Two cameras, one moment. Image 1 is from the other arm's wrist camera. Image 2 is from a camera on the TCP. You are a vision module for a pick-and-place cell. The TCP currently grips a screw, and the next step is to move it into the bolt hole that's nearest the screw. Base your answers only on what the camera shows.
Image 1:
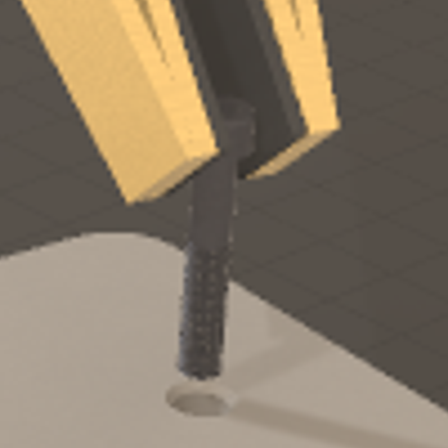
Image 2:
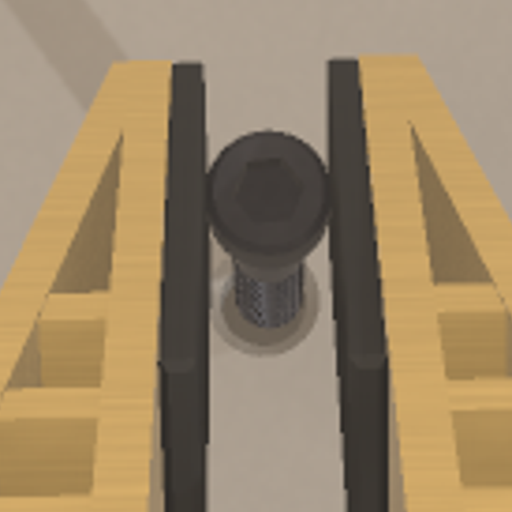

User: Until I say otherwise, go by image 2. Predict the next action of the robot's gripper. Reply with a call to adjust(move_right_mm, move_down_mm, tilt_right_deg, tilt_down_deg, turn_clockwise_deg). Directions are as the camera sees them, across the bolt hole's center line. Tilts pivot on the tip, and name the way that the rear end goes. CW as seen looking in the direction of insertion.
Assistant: adjust(-0.3, -0.3, 0, 0, 0)
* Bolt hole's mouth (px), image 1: (202, 398)
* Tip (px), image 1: (199, 370)
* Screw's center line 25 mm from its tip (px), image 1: (219, 107)
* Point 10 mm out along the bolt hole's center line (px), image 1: (210, 297)
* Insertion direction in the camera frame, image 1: [-0.09, 0.84, 0.53]
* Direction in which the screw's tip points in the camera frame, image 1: [-0.08, 0.84, 0.53]
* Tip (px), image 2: (269, 295)
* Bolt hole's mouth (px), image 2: (263, 299)
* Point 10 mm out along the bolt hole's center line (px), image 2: (261, 262)
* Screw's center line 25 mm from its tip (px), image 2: (268, 190)
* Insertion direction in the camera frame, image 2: [0.04, 0.35, 0.94]
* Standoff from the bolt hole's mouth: 2.8 mm
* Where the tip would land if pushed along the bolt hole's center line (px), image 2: (269, 305)
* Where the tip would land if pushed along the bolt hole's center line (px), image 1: (197, 397)
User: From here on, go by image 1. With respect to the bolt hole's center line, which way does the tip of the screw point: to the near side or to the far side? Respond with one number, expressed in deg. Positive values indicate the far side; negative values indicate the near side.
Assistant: 0
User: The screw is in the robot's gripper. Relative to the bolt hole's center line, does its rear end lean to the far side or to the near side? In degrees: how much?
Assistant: 0°
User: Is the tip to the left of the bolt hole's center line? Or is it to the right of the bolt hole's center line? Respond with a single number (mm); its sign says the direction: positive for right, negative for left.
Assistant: -0.5
